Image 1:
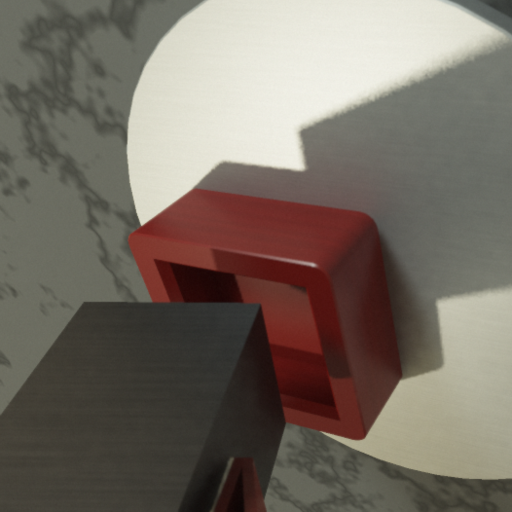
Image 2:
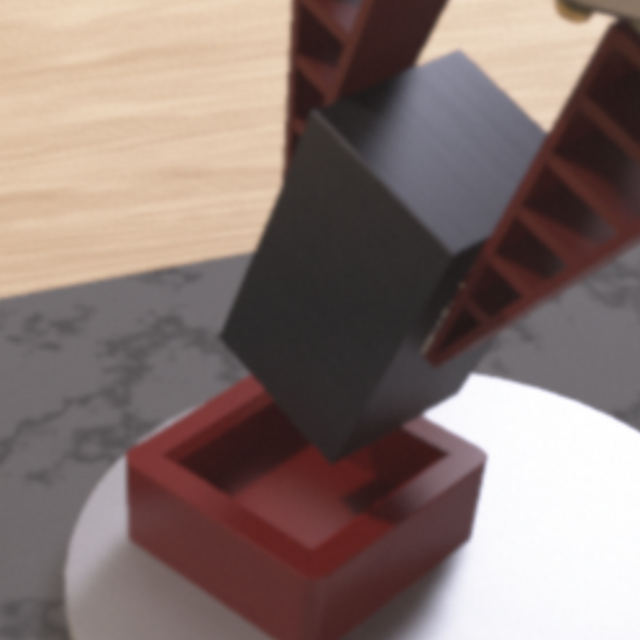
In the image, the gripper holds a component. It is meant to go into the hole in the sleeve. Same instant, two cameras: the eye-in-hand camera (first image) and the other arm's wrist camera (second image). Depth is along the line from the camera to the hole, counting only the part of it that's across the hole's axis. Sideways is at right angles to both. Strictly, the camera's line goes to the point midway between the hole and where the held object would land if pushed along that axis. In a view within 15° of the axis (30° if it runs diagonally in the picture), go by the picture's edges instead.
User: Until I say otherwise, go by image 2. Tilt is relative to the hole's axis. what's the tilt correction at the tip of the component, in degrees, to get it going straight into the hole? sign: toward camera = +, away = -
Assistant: +13°

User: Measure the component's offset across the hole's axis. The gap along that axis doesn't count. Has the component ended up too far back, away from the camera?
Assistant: Yes

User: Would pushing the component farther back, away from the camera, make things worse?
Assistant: Yes

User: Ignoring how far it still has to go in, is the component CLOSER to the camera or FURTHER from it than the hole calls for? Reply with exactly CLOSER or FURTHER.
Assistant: FURTHER

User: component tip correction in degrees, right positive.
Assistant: 15

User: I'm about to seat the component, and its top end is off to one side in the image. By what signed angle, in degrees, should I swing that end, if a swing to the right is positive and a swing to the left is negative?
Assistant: -15°

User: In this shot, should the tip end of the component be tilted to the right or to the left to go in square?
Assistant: It should be tilted to the right.

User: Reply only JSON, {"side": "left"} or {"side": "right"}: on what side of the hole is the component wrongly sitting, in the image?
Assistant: {"side": "right"}

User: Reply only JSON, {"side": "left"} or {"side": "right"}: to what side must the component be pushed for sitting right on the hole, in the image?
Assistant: {"side": "left"}

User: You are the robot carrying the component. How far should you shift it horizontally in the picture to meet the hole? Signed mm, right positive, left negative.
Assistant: -4.8 mm

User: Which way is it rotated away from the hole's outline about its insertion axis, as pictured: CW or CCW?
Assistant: CW

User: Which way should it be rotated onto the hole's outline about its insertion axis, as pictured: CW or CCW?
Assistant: CCW

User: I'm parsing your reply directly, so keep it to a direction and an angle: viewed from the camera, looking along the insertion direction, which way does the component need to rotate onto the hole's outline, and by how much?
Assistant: counterclockwise 4°
